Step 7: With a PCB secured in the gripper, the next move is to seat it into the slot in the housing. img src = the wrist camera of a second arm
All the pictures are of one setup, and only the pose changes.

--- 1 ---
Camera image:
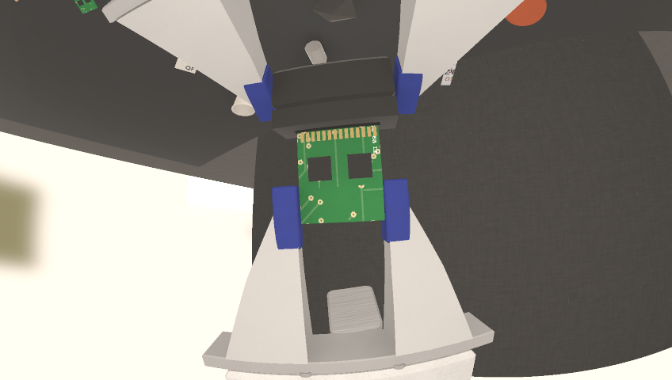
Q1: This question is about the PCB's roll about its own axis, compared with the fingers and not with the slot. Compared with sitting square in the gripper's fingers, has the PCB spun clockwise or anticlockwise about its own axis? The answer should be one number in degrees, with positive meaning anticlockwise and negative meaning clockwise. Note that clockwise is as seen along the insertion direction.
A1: 10
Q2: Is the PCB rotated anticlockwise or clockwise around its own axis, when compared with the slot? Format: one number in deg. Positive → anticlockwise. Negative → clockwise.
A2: 0
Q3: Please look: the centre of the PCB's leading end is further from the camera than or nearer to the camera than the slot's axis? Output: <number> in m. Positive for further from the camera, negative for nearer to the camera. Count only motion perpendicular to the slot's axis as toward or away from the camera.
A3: 0.0000
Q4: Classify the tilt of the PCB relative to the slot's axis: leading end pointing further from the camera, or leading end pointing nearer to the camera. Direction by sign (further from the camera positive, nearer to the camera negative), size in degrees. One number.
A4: 0

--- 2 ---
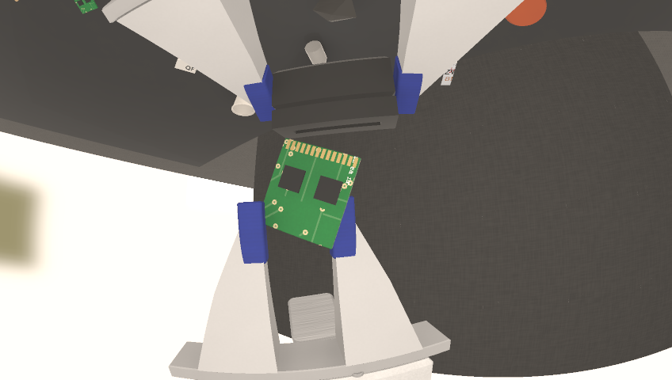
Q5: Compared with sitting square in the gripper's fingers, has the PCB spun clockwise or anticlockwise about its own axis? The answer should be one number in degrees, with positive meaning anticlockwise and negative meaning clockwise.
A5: 20
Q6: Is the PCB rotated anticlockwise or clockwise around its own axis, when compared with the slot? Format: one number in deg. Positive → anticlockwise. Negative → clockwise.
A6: 1
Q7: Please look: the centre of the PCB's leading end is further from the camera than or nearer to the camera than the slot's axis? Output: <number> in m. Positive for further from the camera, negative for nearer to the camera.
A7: 0.0022
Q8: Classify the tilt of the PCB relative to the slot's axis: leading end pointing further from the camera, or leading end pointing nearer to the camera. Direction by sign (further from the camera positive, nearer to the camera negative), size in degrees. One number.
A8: 1

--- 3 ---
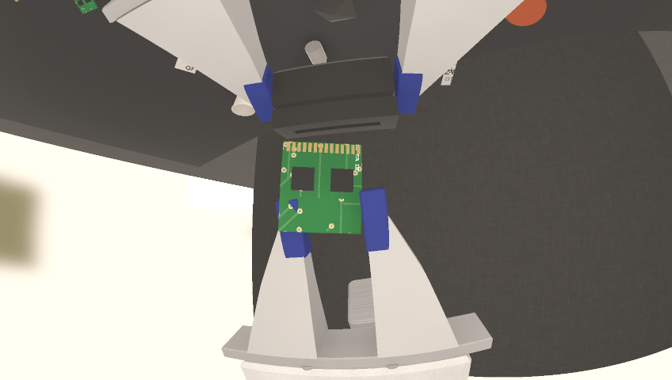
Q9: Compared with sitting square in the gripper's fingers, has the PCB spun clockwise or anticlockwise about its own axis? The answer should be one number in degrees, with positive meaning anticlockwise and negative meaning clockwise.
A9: -15
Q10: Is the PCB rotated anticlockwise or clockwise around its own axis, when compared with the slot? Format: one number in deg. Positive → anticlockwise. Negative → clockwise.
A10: -15
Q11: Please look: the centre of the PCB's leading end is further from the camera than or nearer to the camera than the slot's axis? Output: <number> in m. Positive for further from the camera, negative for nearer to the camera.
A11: 0.0049
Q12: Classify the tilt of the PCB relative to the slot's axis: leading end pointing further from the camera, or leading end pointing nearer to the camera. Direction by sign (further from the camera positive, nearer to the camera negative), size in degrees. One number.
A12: 5

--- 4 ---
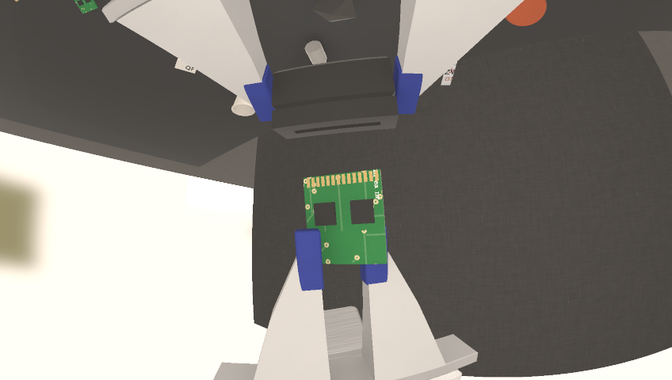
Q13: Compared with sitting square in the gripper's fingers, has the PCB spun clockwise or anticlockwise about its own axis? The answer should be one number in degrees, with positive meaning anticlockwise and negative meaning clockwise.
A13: 28
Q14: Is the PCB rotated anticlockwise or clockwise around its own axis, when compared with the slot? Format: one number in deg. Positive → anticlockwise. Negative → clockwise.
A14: 11
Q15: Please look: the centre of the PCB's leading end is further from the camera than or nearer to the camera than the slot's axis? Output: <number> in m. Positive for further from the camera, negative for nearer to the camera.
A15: 0.0034
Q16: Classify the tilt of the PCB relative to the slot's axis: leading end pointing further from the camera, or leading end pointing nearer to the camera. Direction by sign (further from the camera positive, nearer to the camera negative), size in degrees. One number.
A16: 0

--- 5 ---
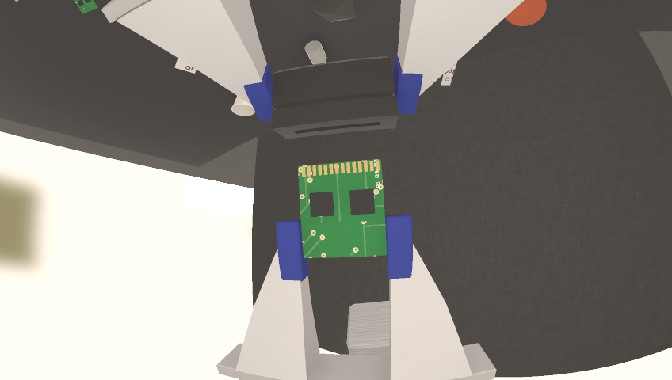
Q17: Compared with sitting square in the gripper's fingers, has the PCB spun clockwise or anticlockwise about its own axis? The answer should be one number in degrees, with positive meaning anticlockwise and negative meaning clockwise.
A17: 0
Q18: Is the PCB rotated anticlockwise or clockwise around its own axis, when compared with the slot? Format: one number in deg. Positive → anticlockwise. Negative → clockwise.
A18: 0
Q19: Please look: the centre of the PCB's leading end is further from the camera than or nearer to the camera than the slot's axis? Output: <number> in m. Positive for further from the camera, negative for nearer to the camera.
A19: 0.0000
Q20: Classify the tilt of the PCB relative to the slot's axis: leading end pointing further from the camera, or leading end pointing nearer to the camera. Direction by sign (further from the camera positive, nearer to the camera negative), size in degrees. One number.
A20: 0

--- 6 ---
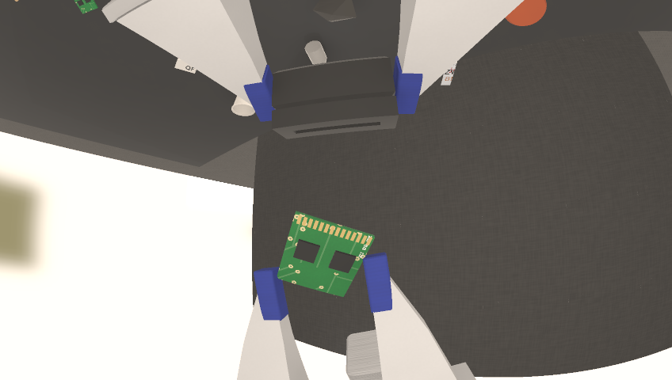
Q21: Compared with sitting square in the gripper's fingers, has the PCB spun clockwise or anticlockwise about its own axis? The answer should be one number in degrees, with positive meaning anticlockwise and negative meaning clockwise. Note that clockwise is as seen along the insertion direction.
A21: -1
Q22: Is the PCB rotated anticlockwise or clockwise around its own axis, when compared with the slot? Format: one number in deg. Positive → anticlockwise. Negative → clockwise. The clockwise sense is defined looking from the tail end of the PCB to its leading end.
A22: -11
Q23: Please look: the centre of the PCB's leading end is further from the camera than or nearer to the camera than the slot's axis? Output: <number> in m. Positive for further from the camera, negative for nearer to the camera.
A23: 0.0005
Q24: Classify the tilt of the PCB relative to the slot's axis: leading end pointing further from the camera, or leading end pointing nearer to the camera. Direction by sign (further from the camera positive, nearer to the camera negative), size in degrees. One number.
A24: -27
